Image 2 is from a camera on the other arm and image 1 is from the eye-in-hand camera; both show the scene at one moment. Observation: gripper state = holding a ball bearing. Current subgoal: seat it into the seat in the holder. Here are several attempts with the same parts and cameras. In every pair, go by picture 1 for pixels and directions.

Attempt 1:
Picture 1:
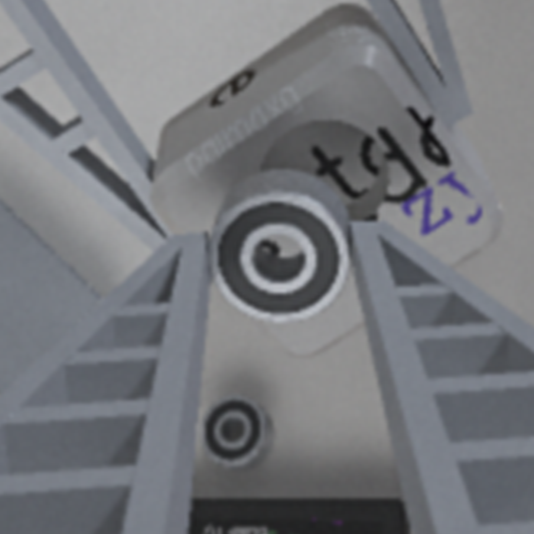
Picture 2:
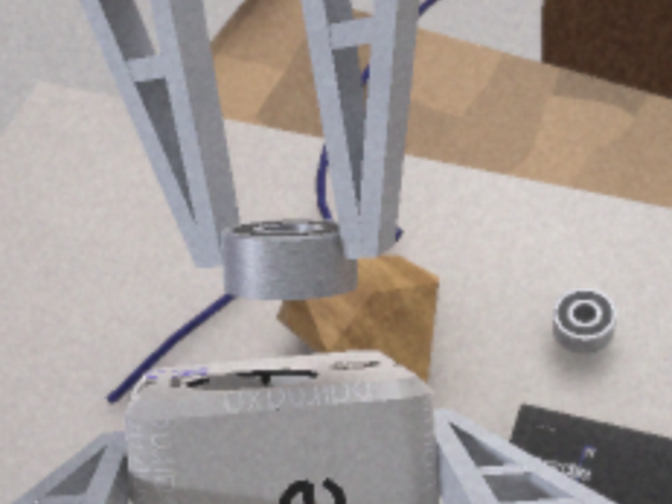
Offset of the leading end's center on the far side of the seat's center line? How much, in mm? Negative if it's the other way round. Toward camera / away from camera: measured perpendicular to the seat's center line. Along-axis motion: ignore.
1

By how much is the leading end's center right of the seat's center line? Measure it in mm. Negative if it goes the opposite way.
-6

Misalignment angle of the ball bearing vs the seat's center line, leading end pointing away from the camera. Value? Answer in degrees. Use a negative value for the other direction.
6
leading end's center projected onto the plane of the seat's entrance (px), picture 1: (280, 190)
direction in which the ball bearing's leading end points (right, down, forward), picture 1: [0.06, -0.29, 0.96]

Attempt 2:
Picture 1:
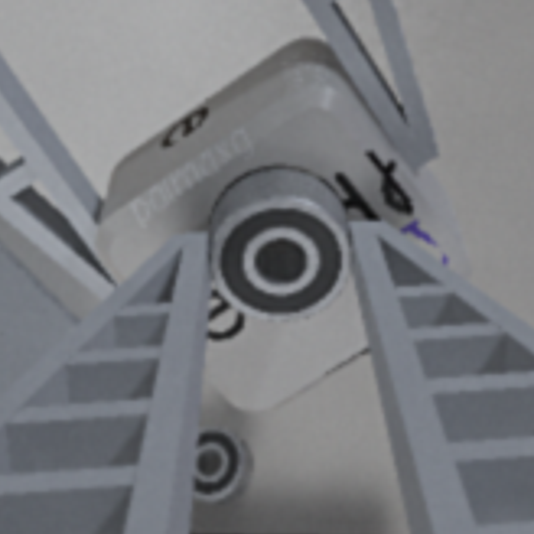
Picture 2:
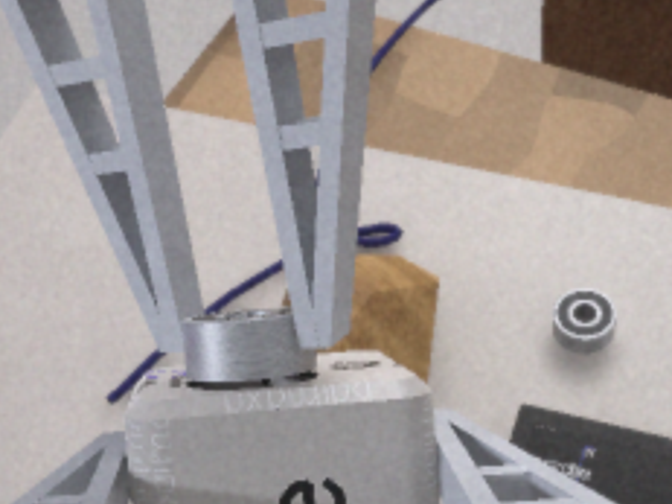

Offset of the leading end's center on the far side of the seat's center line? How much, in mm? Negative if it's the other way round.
0

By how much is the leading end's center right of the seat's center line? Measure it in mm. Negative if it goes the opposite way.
0

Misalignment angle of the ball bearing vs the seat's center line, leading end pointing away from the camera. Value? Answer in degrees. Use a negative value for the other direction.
0
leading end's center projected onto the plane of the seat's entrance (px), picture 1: (279, 227)
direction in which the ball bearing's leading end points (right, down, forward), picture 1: [-0.05, -0.37, 0.93]

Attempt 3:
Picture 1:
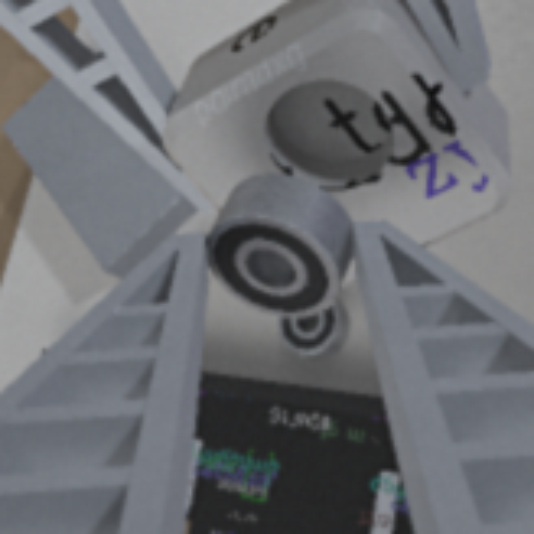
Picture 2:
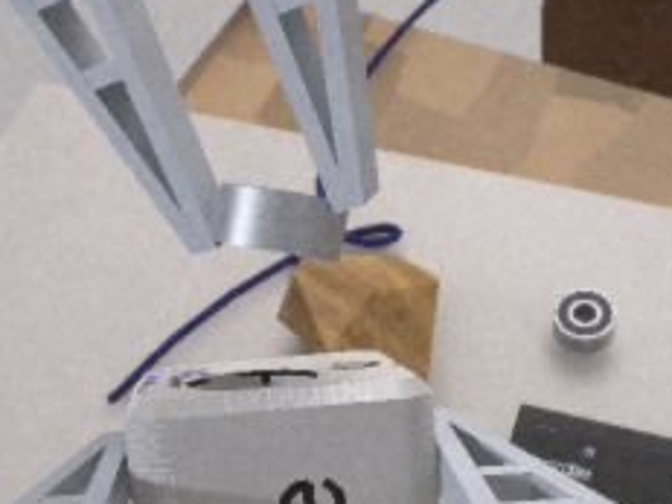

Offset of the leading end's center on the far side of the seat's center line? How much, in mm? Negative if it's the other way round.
4

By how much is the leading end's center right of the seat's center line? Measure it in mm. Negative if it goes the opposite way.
-2

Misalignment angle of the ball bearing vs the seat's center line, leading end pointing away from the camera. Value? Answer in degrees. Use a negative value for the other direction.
-10
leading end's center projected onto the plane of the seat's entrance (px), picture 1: (306, 155)
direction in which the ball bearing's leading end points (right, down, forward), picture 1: [0.31, -0.59, 0.74]

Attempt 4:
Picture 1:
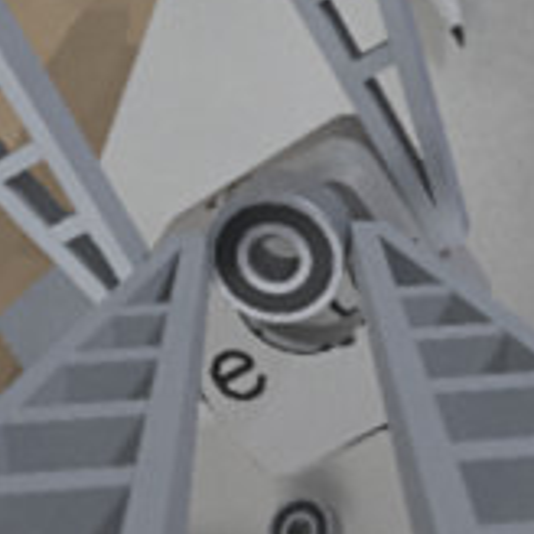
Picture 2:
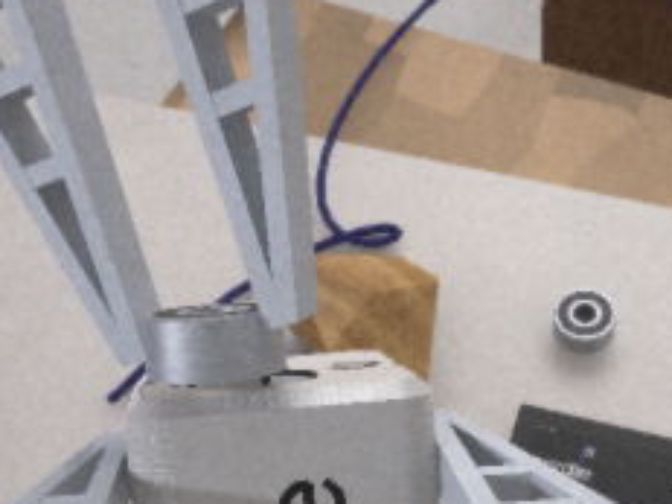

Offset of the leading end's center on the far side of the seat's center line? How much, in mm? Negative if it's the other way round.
-10

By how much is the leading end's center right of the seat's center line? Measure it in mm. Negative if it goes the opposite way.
-5

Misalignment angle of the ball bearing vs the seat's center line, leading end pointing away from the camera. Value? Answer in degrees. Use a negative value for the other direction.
1
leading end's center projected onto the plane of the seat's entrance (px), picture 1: (289, 224)
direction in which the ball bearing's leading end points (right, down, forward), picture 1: [0.17, -0.29, 0.94]

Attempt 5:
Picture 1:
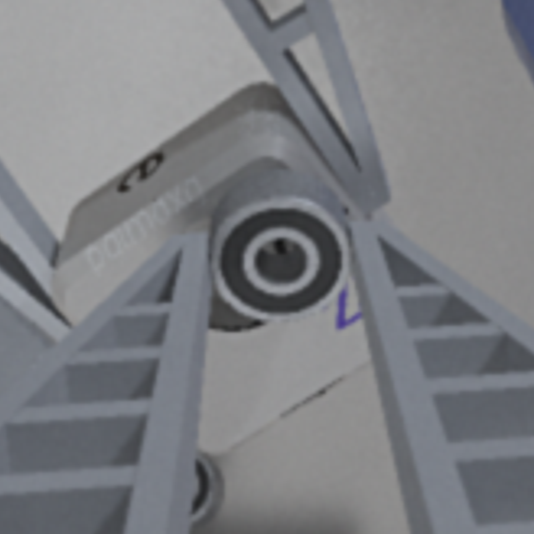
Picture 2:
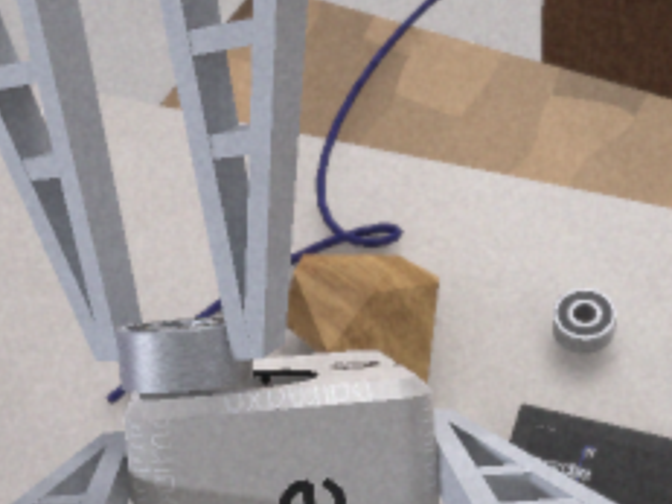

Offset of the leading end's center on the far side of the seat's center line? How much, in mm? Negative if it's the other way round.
-7

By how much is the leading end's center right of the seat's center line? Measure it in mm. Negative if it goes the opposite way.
6

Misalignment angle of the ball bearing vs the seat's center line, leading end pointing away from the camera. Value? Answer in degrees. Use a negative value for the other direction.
0
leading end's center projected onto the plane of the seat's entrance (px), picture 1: (279, 228)
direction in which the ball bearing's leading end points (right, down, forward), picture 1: [-0.05, -0.37, 0.93]

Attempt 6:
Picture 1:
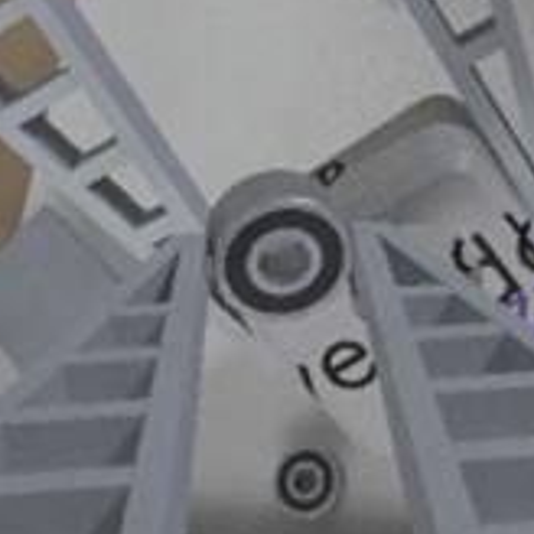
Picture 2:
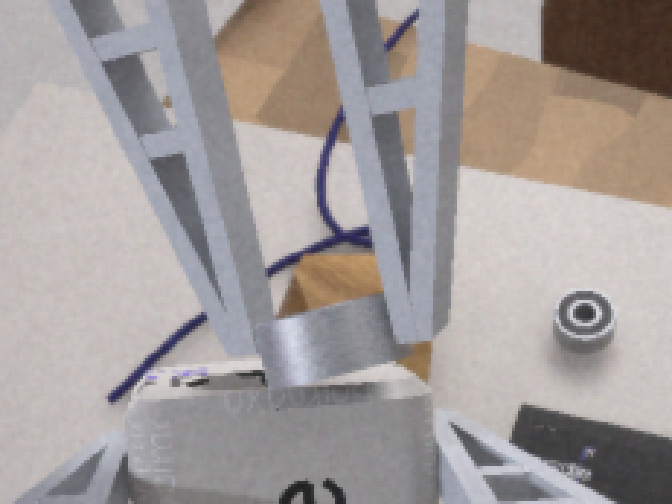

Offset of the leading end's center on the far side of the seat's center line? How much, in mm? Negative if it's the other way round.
-11

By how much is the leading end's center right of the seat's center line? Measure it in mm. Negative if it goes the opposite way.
-19

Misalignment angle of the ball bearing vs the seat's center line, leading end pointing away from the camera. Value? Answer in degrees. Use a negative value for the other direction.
-1
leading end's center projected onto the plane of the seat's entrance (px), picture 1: (274, 222)
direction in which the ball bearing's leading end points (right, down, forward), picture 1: [-0.19, -0.39, 0.90]
